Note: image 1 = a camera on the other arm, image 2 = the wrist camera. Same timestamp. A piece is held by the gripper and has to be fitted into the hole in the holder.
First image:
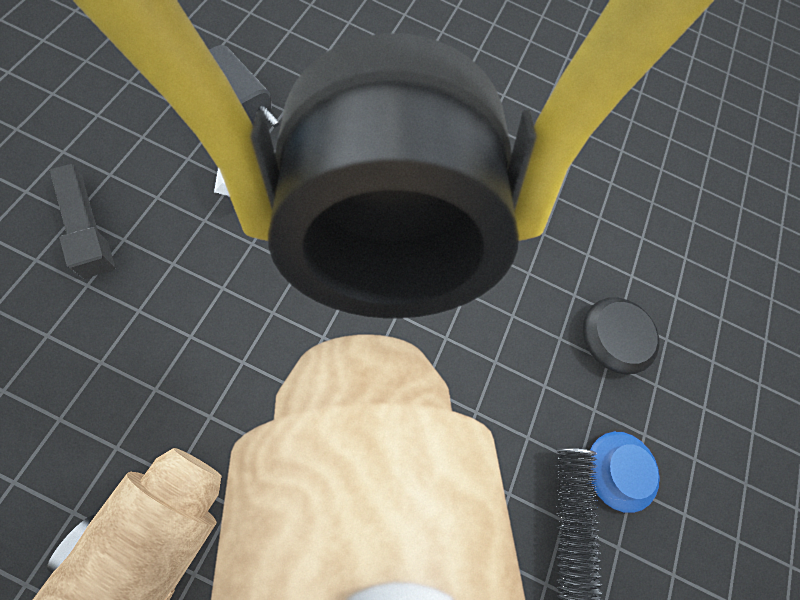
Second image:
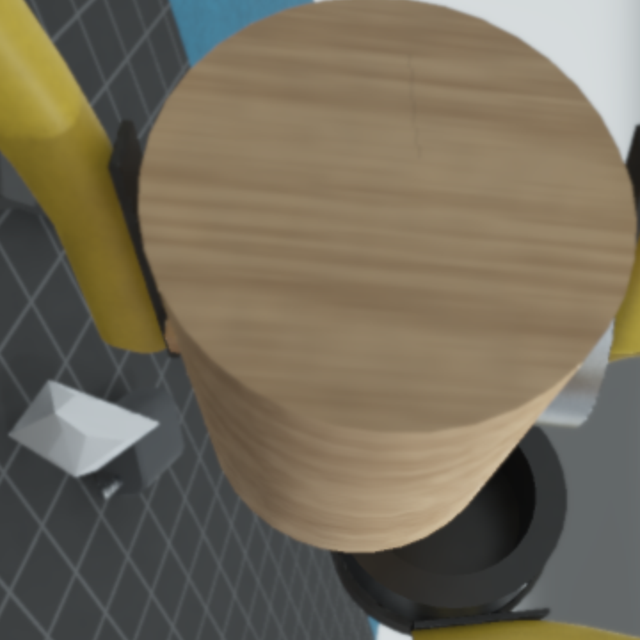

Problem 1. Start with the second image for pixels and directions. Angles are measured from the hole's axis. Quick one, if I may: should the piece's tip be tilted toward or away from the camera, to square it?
Toward
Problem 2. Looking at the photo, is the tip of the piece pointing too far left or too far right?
It's pointing too far left.
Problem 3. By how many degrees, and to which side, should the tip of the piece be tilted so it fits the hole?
4° to the right
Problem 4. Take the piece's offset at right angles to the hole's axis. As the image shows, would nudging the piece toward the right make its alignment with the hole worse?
No
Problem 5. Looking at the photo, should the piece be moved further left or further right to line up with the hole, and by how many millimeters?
Further right, 18 mm
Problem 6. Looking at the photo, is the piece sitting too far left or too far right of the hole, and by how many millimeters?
Too far left, 18 mm
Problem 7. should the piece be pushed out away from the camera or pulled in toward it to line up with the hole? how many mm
pulled in toward the camera, 1 mm
